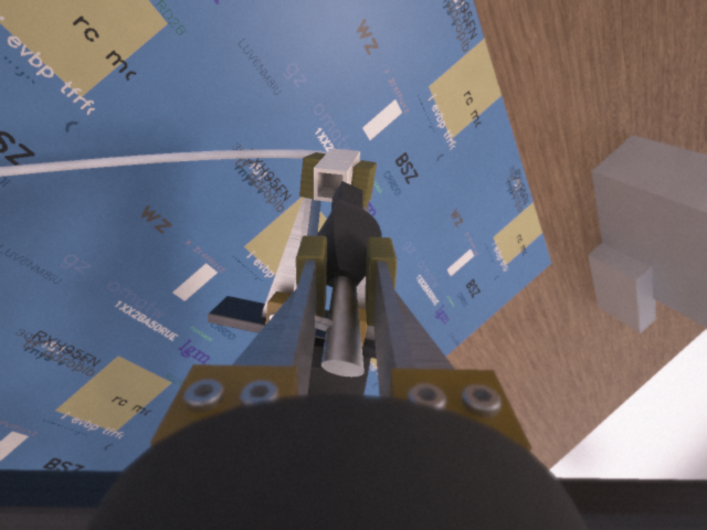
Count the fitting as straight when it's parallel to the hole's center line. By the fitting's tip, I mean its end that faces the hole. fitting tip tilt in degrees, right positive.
-9

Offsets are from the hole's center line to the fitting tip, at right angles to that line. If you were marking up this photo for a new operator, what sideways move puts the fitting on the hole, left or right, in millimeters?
Left, 8.2 mm

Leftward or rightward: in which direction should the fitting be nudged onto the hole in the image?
Leftward

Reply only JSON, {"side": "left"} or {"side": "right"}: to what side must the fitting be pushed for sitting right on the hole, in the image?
{"side": "left"}

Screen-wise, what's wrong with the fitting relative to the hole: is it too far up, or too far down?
It's too far down on the screen.

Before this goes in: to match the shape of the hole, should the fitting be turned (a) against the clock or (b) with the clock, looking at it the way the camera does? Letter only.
a

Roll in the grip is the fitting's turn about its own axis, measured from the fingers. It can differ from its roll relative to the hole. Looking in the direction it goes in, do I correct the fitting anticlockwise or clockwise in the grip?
anticlockwise

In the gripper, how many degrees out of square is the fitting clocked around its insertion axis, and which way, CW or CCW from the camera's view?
26° CW

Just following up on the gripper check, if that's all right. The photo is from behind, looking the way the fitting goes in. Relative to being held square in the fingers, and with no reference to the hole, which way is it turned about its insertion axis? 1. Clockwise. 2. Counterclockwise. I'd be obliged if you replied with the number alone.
1

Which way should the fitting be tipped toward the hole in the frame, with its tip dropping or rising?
dropping

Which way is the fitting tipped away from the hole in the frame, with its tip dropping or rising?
rising

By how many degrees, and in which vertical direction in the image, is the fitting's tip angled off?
17° up
